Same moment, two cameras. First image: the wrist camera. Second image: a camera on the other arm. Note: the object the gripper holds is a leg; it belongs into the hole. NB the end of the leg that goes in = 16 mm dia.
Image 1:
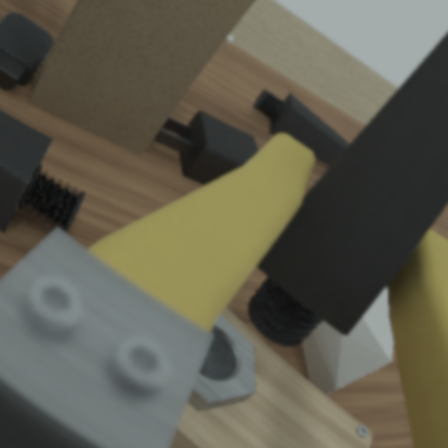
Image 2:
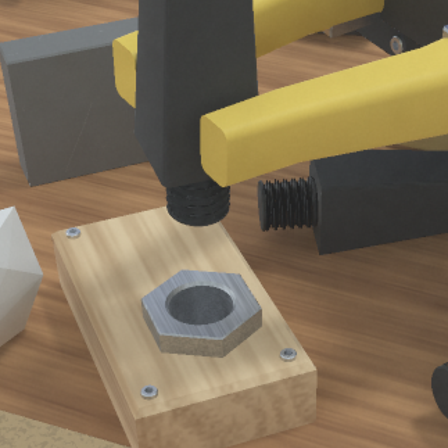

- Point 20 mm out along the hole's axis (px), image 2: (196, 236)
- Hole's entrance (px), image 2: (200, 302)
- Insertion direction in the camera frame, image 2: [0.03, 0.70, 0.71]
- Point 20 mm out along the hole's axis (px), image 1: (253, 309)
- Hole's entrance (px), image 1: (211, 350)
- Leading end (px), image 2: (198, 208)
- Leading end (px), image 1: (276, 320)
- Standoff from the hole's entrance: 24.3 mm

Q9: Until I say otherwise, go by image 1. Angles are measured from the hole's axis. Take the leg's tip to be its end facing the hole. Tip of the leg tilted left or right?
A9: Right

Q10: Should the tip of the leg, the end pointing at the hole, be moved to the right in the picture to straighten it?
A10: No
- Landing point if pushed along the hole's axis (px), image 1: (221, 370)

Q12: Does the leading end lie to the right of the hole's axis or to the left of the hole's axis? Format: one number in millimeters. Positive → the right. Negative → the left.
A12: +5.5
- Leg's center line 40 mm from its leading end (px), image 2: (196, 58)
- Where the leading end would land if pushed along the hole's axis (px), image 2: (203, 288)
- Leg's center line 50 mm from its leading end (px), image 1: (411, 155)

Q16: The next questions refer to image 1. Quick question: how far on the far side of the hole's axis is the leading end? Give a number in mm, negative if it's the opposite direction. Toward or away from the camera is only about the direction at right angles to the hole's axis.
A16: -2.3

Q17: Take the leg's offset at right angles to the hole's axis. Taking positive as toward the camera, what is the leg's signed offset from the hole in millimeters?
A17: +2.3 mm
